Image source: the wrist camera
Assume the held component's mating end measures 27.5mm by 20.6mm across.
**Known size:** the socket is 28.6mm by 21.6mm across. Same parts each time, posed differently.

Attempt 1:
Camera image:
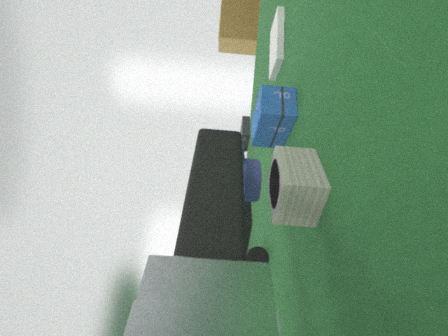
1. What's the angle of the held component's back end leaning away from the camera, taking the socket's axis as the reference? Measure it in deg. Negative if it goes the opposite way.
1
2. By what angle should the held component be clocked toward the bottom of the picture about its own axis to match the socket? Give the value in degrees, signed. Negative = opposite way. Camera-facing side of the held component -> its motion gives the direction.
16

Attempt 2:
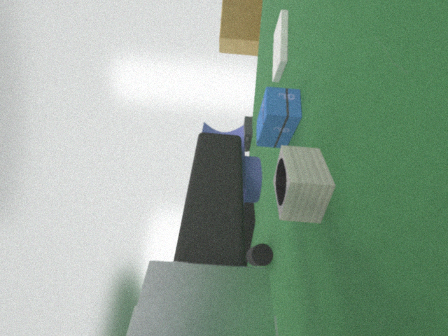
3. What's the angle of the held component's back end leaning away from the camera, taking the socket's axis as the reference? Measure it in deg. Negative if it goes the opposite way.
0
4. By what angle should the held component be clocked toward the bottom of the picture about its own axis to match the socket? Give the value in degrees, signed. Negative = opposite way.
0

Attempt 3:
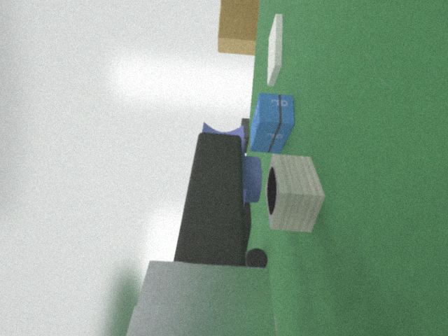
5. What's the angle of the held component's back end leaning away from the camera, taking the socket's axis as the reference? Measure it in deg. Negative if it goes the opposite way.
0
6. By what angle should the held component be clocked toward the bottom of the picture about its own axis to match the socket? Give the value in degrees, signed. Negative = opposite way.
0
